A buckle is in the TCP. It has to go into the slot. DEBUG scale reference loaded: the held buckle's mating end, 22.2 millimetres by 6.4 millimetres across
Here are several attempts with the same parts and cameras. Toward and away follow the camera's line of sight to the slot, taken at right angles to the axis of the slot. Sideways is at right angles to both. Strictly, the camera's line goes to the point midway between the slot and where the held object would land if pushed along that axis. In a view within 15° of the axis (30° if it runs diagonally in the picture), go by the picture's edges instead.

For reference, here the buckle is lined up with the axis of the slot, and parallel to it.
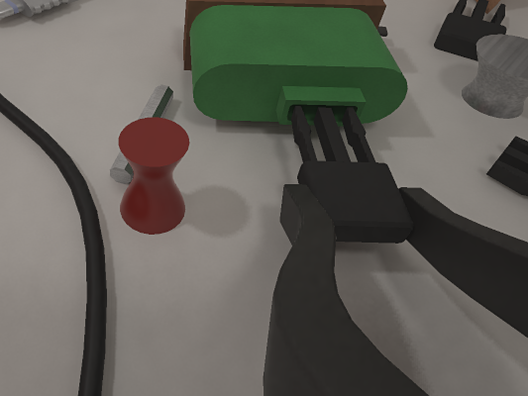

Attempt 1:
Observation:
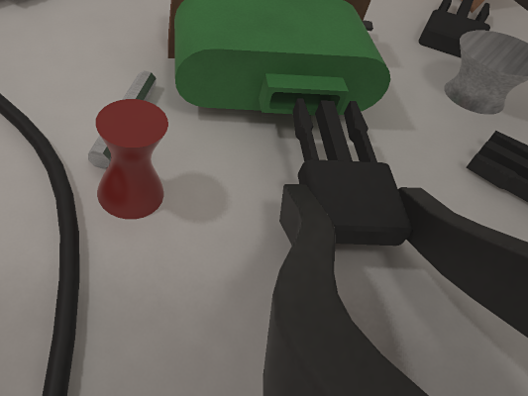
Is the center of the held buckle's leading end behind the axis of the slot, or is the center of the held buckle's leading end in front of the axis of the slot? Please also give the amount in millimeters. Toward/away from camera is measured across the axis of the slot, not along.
behind, 3 mm

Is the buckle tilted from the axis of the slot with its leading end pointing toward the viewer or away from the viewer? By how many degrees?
toward, 5.4 deg

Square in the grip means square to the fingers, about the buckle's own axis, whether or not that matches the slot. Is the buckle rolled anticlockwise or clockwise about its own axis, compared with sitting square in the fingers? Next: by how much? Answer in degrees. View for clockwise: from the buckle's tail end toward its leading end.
clockwise, 1.8 deg

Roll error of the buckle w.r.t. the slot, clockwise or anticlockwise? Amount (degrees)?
anticlockwise, 0.2 deg
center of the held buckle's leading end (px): (323, 106)

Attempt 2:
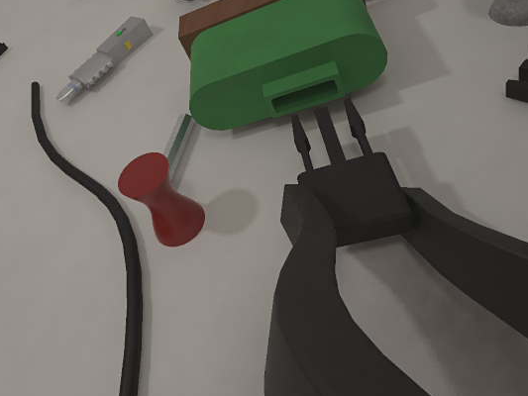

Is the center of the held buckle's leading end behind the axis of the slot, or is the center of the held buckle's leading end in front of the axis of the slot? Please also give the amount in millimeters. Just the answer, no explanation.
0 mm

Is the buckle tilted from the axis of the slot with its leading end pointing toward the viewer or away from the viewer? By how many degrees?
toward, 1.3 deg

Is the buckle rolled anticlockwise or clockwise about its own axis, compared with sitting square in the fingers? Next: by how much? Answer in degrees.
anticlockwise, 26.4 deg

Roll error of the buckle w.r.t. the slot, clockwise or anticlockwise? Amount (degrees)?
clockwise, 1.5 deg
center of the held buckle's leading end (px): (321, 113)

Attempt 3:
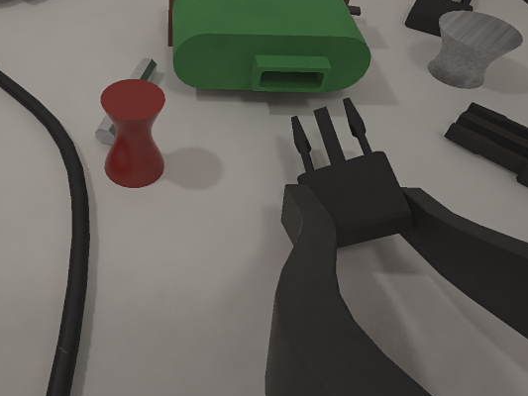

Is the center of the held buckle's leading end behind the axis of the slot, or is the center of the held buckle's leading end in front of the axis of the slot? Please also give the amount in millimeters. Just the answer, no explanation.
behind, 3 mm

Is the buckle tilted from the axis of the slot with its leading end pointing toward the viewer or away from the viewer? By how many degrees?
away, 0.1 deg

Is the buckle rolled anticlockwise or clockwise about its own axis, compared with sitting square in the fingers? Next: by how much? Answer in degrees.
anticlockwise, 29.1 deg

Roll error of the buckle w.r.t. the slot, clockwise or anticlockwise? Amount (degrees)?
anticlockwise, 29.1 deg
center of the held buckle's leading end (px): (321, 113)

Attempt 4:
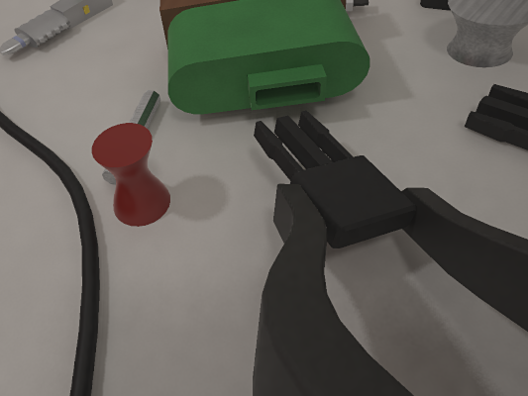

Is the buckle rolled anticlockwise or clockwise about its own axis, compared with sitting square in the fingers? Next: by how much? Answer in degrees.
anticlockwise, 0.9 deg

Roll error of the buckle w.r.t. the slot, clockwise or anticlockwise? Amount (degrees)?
clockwise, 11.9 deg
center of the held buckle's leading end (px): (280, 123)
